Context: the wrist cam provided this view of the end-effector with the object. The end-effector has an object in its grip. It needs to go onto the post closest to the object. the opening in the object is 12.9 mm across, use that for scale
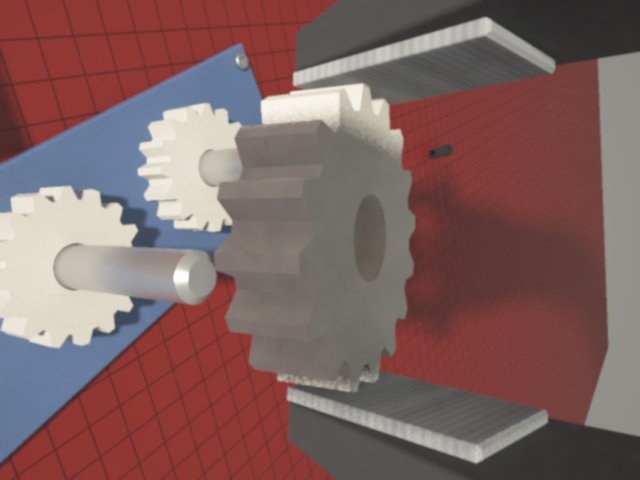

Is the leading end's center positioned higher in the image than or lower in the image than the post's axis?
higher
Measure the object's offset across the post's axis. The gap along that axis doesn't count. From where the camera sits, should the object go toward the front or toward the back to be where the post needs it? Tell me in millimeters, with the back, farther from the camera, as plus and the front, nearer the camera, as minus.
+15.1 mm
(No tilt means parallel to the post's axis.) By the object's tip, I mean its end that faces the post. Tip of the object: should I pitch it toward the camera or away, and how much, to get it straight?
Away, 9°
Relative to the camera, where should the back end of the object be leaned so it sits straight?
Toward the camera
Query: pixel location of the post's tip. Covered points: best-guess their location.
(202, 277)
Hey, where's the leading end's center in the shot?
(301, 236)
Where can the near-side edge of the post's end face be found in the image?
(187, 277)
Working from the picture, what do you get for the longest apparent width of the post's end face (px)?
38
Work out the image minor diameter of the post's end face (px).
28
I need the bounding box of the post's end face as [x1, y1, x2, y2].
[187, 259, 216, 296]
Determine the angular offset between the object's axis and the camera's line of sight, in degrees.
61
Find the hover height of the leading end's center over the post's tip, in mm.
38.2
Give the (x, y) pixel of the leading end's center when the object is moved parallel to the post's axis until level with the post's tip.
(146, 233)
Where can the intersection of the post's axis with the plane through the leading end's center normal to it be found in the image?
(350, 290)
